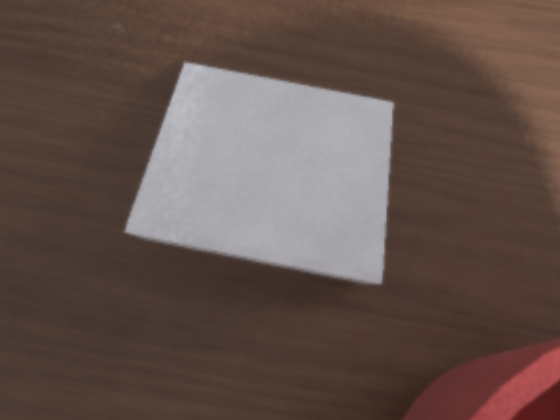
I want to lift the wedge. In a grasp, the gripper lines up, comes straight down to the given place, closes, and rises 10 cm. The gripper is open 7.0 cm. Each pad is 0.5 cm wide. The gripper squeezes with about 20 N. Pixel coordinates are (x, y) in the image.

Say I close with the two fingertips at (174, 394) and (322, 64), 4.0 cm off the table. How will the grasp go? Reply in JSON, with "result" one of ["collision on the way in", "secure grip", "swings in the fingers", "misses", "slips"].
{"result": "misses"}
